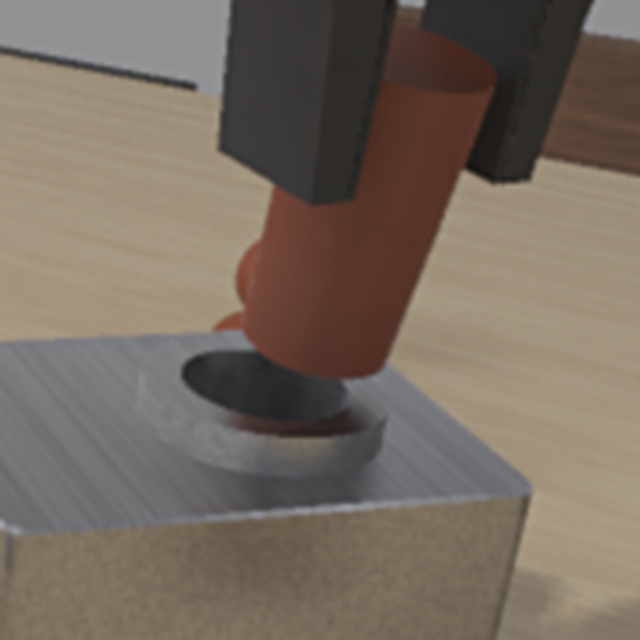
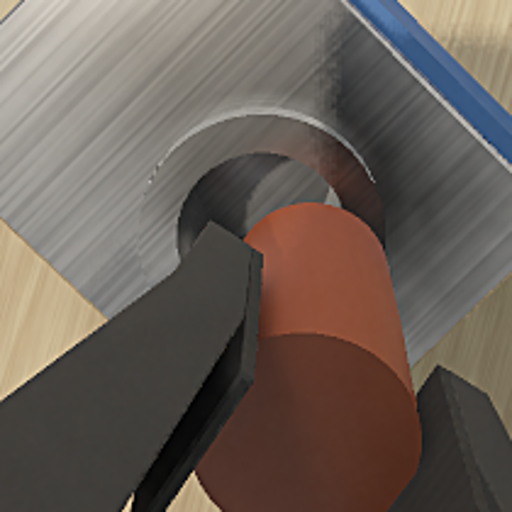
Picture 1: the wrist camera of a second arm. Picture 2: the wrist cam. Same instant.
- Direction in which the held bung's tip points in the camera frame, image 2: [0.03, -0.23, 0.97]
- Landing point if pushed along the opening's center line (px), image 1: (307, 375)
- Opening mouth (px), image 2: (261, 236)
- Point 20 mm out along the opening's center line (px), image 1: (295, 215)
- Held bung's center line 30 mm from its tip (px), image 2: (305, 412)
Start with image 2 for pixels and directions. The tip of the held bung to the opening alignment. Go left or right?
Left
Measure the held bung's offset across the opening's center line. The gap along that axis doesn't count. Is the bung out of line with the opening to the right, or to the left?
right
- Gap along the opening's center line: 4.3 mm
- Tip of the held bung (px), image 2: (311, 275)
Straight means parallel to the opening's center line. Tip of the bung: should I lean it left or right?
Left.
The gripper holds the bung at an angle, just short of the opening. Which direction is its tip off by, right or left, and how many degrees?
Right, 3 degrees
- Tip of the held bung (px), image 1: (314, 340)
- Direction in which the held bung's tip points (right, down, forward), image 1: [-0.20, 0.82, 0.53]
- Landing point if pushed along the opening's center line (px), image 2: (309, 264)
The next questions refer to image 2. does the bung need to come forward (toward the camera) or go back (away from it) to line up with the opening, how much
forward, 3.6 mm
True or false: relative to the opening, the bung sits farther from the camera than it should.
True
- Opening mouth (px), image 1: (265, 383)
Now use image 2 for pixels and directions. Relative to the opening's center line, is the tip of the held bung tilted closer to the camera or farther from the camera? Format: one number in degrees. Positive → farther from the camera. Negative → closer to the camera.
-7
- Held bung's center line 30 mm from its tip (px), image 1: (390, 95)
